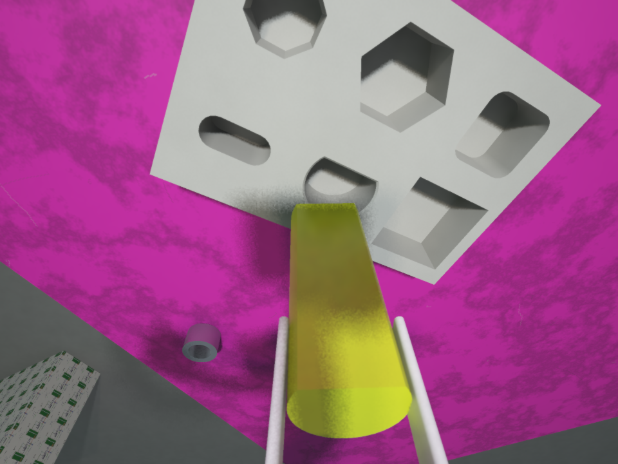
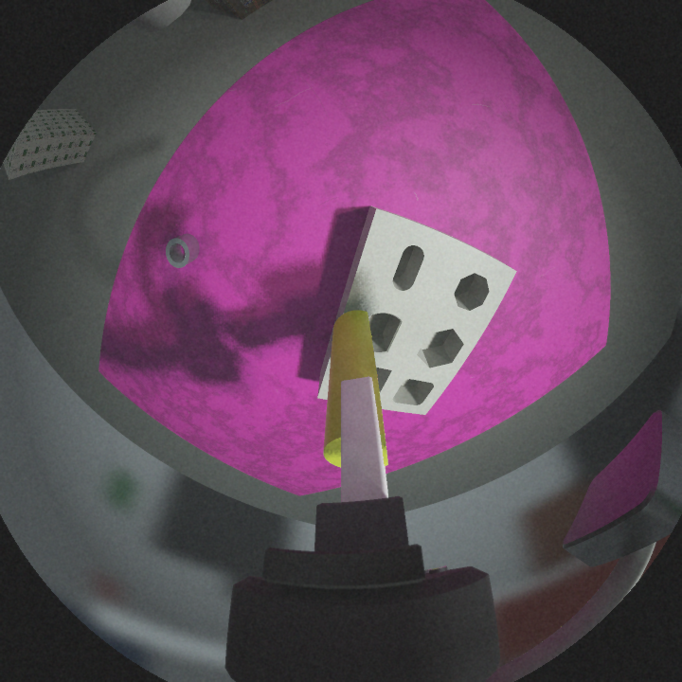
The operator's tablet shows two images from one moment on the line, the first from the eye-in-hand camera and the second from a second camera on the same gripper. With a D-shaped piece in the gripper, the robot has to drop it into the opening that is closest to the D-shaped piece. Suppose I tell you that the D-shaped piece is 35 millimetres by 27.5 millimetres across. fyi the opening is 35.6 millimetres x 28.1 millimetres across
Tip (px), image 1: (324, 220)
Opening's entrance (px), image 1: (340, 188)
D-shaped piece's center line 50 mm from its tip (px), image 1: (333, 288)
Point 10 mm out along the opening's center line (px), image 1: (343, 198)
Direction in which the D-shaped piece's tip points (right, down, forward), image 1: [-0.03, -0.57, 0.82]
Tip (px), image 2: (357, 331)
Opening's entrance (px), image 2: (381, 334)
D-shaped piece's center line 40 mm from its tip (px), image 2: (359, 367)
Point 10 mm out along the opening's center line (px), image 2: (382, 342)
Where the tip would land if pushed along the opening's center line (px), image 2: (356, 330)
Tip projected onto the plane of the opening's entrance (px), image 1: (324, 218)
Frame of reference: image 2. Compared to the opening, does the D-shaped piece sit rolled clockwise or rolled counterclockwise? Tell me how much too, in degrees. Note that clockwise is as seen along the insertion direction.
Counterclockwise, 26.5°
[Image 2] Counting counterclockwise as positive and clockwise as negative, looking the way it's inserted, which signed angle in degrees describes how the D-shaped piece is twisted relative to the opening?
26.5°
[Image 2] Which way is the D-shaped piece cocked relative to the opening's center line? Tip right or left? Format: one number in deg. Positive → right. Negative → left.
+0.3
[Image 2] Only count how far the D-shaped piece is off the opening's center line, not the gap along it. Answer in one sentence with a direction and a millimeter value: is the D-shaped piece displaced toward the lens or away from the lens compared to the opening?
It is displaced 7.2 mm toward the lens.
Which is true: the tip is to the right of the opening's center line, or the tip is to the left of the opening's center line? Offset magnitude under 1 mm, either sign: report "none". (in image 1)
Left
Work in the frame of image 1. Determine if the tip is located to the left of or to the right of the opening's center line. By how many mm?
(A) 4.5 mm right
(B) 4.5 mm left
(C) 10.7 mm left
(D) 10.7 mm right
C
